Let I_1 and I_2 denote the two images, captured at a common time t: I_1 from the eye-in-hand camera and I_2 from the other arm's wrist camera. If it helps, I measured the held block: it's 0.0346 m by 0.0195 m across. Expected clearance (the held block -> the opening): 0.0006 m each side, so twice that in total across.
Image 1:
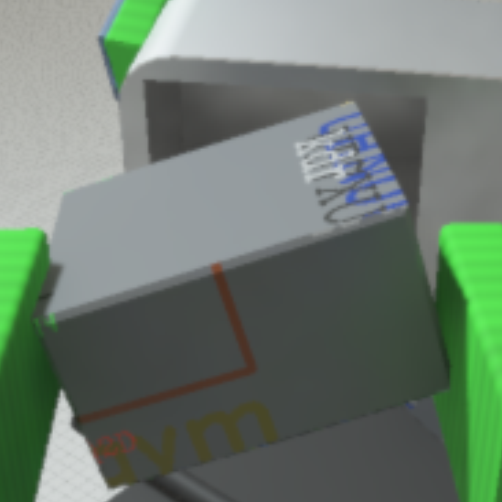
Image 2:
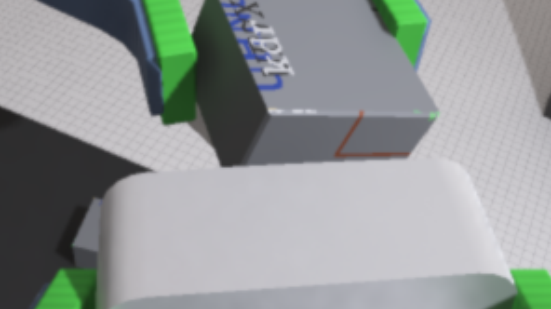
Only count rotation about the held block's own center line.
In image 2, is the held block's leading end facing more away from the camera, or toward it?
Toward

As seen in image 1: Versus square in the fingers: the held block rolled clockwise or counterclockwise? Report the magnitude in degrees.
Counterclockwise, 16.8 degrees
